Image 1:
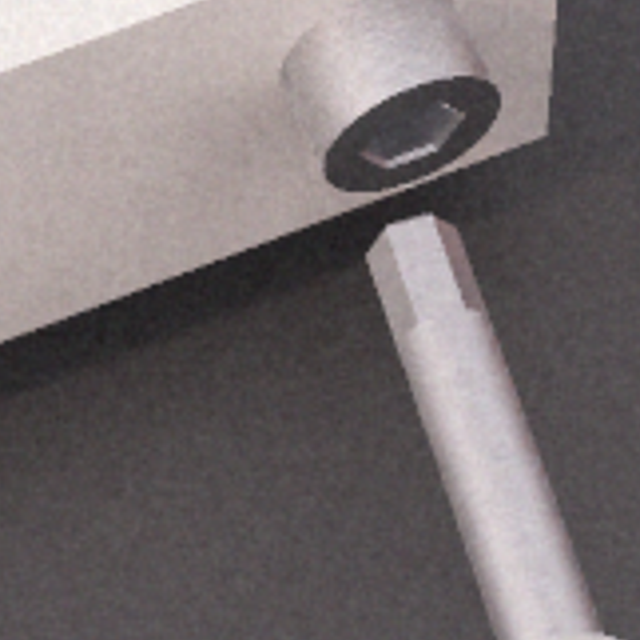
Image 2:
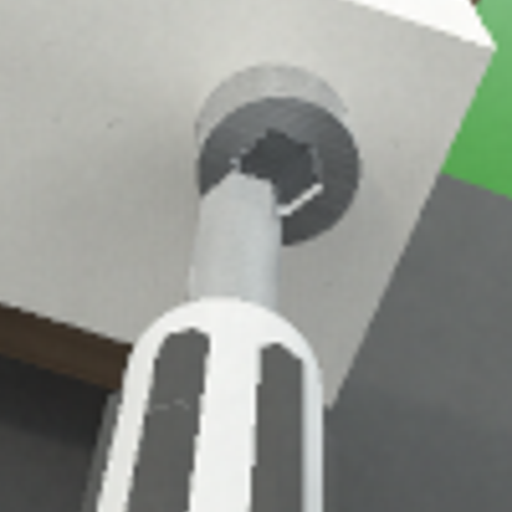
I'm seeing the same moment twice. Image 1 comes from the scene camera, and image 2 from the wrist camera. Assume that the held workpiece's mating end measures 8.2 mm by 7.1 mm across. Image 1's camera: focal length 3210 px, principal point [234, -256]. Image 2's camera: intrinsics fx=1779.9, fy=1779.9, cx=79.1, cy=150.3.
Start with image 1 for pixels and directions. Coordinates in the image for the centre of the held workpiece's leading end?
[409, 236]

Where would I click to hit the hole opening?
[412, 135]

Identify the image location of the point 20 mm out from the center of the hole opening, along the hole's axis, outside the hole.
[508, 331]

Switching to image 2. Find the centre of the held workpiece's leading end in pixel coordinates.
[242, 207]

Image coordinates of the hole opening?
[278, 172]

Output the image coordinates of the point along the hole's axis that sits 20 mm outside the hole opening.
[292, 257]

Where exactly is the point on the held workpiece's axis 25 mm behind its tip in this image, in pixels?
[232, 303]

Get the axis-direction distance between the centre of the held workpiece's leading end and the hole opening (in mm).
8

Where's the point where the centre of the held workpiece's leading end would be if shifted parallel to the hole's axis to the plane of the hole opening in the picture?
[238, 175]

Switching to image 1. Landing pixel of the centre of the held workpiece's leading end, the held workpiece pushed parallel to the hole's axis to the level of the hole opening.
[372, 160]

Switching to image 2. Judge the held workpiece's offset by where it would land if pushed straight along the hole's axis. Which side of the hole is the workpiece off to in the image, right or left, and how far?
Left, 4 mm

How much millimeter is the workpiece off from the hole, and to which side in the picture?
4 mm to the left

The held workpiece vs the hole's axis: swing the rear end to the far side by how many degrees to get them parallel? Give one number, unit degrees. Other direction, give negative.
6

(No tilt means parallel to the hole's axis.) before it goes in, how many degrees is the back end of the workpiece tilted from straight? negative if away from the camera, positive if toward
+6°

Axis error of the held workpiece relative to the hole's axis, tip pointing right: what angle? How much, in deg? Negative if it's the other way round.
4

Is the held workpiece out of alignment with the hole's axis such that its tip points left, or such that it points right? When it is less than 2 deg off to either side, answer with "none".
right

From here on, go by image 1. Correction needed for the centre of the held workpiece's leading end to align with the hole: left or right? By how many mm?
4 mm right

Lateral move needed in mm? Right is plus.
4 mm

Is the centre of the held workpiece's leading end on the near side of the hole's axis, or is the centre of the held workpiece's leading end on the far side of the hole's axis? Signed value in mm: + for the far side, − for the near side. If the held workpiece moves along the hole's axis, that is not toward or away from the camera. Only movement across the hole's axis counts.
1
